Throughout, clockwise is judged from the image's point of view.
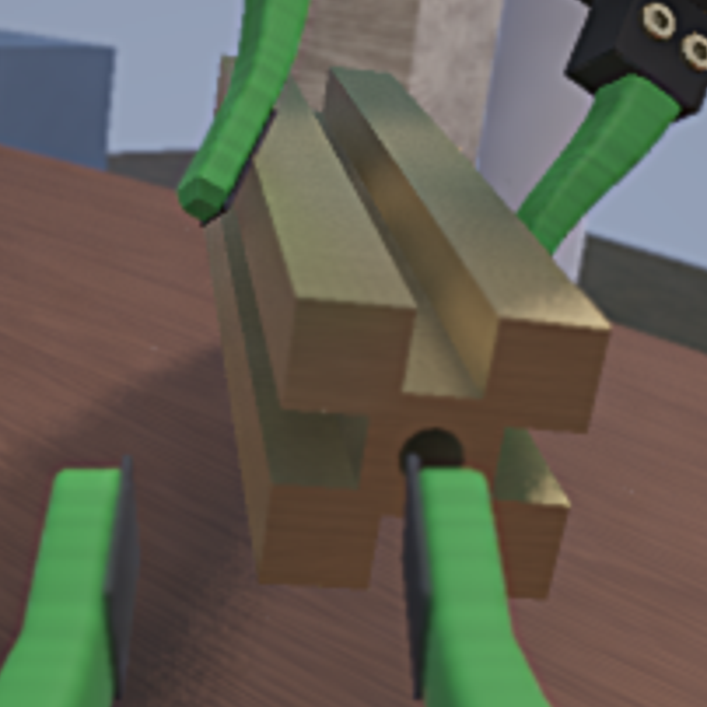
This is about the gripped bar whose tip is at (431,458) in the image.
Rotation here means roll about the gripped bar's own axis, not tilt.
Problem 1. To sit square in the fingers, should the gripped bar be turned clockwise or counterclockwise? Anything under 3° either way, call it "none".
Clockwise
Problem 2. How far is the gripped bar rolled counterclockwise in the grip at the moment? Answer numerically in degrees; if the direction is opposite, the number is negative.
26
